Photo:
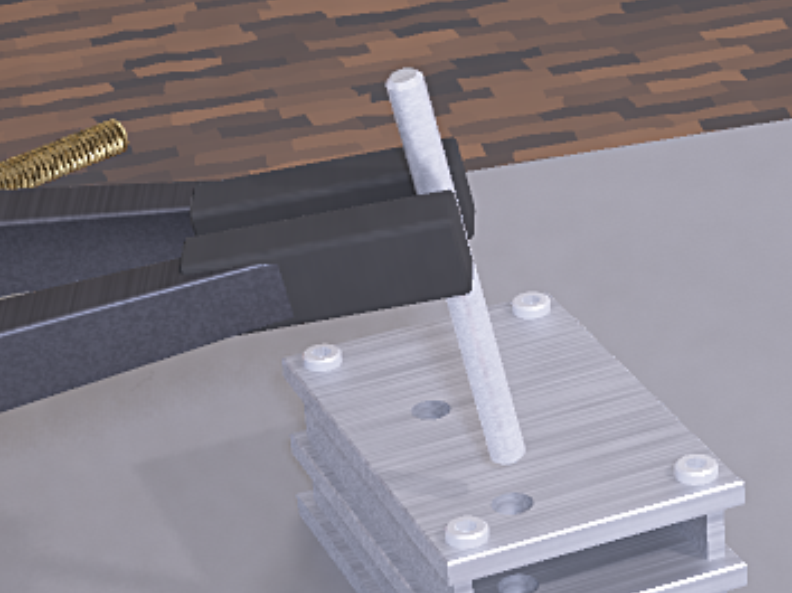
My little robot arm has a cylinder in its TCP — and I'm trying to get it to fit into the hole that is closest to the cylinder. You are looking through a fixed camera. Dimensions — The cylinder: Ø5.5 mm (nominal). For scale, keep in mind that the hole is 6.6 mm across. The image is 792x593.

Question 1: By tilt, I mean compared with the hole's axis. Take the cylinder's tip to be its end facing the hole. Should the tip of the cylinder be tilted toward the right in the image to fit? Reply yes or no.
no

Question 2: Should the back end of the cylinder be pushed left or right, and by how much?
Right, 9°

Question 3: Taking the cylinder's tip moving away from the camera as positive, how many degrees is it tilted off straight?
7°
